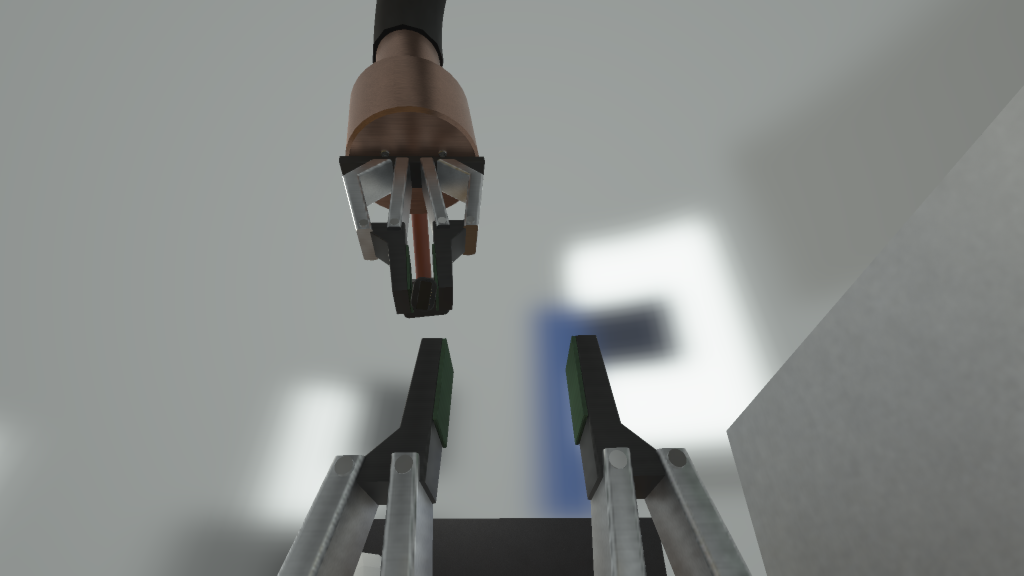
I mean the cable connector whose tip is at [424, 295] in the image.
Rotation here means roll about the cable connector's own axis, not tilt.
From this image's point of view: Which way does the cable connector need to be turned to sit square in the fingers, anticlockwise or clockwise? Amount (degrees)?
13° anticlockwise
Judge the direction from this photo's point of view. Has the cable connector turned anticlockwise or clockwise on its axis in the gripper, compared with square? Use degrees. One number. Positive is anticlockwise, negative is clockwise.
-13
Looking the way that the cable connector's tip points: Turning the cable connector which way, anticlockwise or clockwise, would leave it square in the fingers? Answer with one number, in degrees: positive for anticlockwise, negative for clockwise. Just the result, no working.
-13
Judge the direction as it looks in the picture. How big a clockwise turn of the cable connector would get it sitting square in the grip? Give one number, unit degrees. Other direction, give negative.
-13
